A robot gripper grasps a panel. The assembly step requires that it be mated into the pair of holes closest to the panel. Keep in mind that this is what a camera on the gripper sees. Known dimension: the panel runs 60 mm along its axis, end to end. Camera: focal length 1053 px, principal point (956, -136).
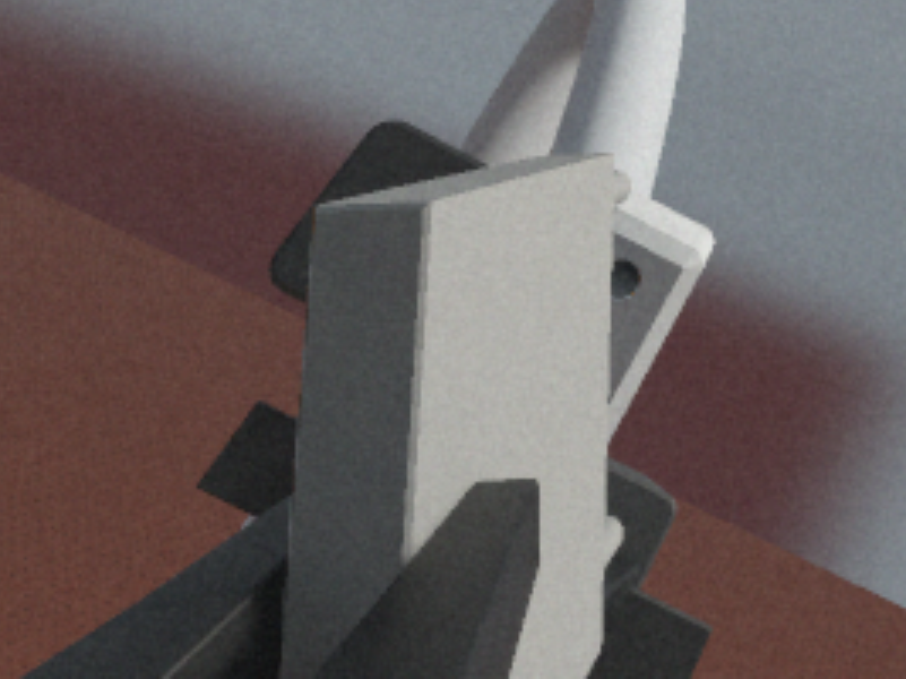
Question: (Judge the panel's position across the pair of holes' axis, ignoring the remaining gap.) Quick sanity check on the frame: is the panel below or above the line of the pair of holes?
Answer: Above
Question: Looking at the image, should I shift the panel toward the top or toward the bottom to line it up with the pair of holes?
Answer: Shift it toward the bottom of the image.
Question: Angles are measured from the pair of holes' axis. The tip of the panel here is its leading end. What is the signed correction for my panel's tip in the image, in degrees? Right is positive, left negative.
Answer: -6°
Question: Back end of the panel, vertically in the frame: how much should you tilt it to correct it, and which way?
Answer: 2°, down
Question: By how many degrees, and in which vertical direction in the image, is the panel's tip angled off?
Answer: 2° down
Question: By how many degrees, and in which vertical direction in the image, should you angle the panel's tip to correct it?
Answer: 2° up
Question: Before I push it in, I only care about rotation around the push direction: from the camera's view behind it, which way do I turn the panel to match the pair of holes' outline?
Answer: Clockwise
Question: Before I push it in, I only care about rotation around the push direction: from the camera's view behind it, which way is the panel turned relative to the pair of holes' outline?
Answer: Counterclockwise
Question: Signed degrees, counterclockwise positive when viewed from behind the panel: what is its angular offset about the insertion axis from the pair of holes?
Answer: +30
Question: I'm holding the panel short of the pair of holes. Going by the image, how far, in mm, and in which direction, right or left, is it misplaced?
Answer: 11.8 mm, right
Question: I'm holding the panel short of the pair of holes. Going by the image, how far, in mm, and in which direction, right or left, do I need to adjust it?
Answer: 11.8 mm, left
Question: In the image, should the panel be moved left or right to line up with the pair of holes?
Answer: Left
